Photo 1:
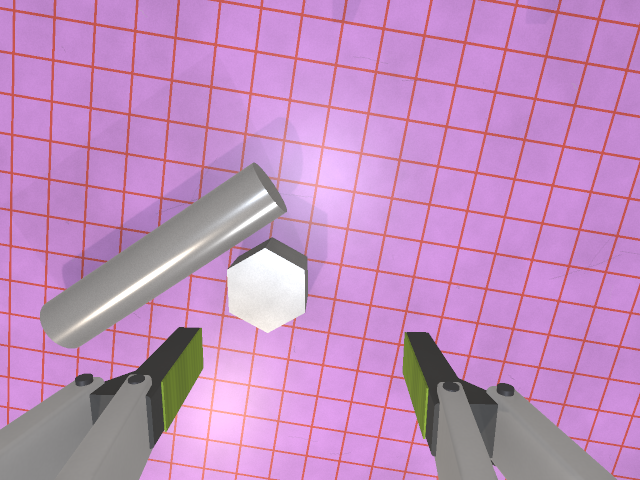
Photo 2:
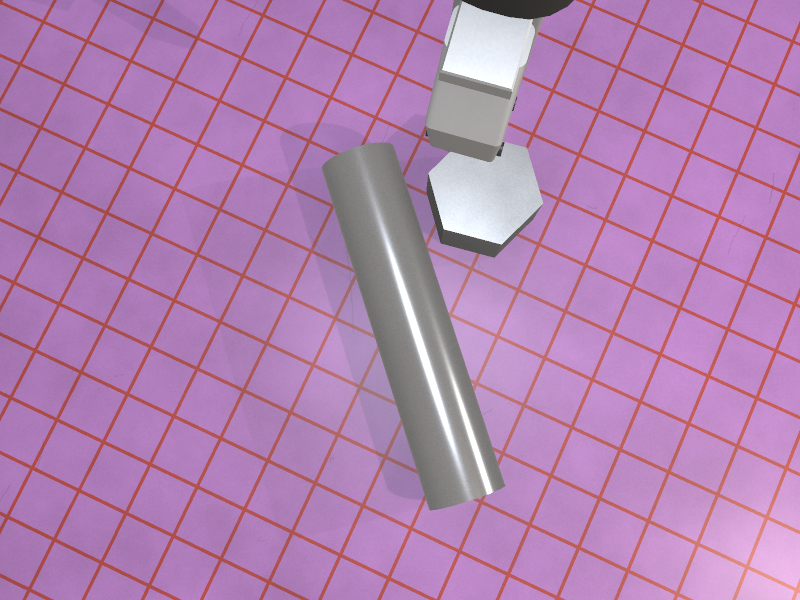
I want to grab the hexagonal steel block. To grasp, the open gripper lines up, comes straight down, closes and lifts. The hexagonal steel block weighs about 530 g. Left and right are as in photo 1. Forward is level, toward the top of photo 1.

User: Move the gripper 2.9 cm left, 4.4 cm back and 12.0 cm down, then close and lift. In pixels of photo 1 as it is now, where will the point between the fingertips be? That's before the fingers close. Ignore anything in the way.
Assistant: [271, 329]

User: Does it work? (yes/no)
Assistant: no
